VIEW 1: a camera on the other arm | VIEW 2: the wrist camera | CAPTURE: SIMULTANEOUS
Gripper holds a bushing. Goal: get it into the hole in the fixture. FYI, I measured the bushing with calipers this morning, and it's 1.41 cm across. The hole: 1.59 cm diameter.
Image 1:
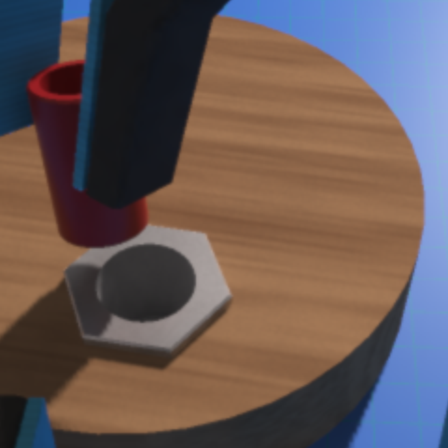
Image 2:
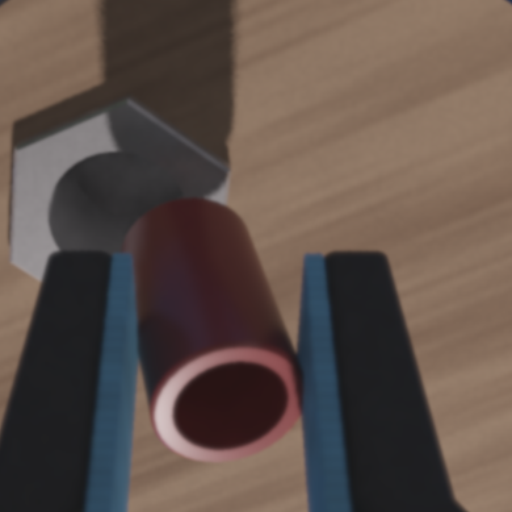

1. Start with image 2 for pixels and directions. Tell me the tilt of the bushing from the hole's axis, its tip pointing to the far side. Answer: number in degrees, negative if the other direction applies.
-9

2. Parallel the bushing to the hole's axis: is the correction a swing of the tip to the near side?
No
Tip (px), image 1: (103, 222)
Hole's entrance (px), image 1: (146, 281)
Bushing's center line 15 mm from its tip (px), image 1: (87, 133)
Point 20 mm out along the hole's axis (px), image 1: (132, 193)
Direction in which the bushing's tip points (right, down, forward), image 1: [0.05, 0.76, 0.65]
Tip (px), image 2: (186, 254)
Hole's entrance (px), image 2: (118, 217)
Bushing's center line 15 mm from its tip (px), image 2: (213, 345)
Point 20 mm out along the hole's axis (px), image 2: (99, 297)
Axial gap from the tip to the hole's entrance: 8.2 mm
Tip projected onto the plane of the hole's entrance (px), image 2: (188, 224)
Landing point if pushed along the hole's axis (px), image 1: (110, 256)

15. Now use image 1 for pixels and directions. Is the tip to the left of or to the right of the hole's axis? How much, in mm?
4.9 mm left

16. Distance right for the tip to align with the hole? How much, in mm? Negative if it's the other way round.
+4.9
